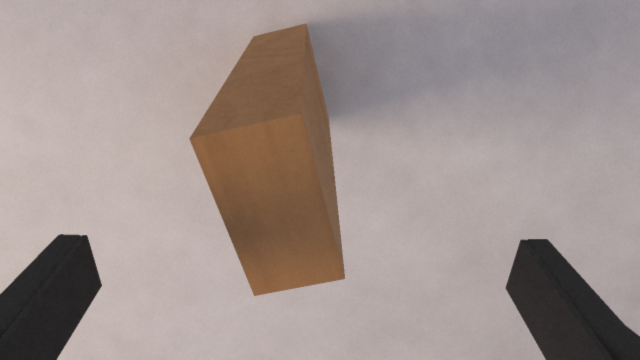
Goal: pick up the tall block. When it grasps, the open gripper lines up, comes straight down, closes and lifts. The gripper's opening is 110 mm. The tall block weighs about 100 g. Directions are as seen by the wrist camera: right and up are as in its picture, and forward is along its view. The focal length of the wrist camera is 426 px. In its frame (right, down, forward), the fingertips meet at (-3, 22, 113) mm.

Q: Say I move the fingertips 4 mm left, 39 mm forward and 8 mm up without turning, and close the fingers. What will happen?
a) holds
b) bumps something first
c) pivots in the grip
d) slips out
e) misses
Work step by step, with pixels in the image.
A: Open fingertips: (143, 217) and (452, 220)
Their height above the table: 93 mm
Way in: clear.
The fingers overlap it by 34 mm from their tips.
Width at the pads: 28 mm
Once gripped, the pads press on it about 5° from head-on.
Weight: about 100 g
Center of mass: (287, 124), 23 mm horizontally from the middle of where it's gripped
The pads can hold that.
Answer: a
